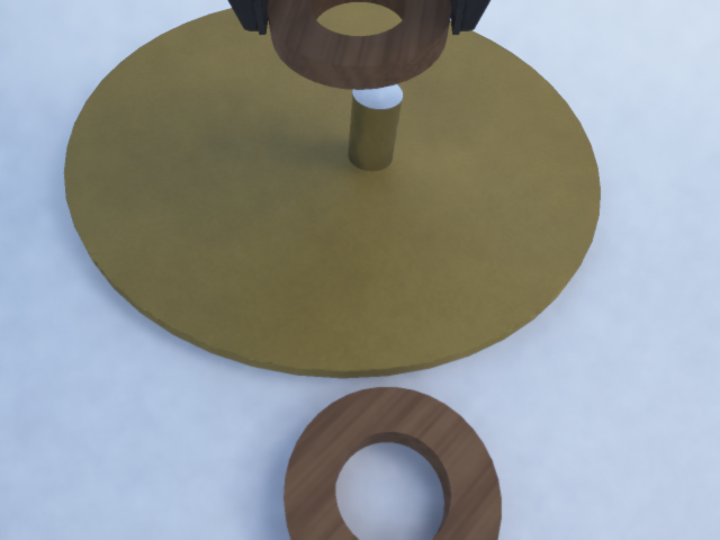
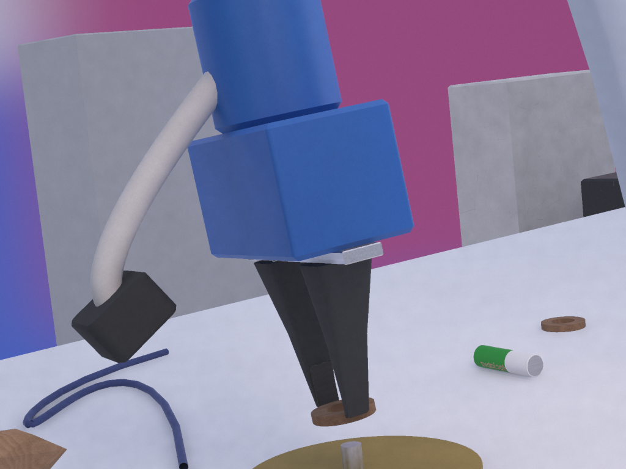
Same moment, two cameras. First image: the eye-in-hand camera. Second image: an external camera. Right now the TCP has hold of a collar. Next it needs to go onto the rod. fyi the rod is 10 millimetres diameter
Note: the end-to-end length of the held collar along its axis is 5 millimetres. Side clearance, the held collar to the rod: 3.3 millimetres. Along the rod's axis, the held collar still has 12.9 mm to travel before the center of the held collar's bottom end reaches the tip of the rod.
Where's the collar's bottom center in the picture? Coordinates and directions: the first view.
[359, 30]

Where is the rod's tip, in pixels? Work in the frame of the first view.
[377, 93]

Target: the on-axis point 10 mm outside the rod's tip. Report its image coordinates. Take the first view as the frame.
[383, 47]

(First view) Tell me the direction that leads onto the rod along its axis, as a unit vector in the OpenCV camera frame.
[-0.07, 0.58, 0.81]

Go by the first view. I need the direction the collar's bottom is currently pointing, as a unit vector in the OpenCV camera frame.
[0.00, 0.51, 0.86]

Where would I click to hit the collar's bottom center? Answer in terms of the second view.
[344, 416]

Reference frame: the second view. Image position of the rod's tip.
[350, 444]

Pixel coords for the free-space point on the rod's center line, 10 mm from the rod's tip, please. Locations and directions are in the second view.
[348, 424]

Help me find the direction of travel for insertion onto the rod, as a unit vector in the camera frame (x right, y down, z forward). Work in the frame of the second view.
[0.10, 0.99, 0.12]

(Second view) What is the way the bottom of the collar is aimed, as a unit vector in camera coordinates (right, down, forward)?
[0.21, 0.97, 0.09]

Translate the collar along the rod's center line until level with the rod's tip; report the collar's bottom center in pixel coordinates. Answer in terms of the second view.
[347, 442]

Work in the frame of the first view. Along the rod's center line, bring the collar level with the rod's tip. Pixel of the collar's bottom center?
[354, 91]

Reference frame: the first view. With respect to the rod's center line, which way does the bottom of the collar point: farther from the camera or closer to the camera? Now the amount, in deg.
Farther, 5°

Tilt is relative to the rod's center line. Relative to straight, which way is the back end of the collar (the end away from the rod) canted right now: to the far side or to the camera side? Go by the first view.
Camera side

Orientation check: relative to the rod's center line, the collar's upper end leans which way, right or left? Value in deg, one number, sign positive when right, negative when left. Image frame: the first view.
-4

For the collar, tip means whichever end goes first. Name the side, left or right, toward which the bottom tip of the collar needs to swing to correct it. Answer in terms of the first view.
left
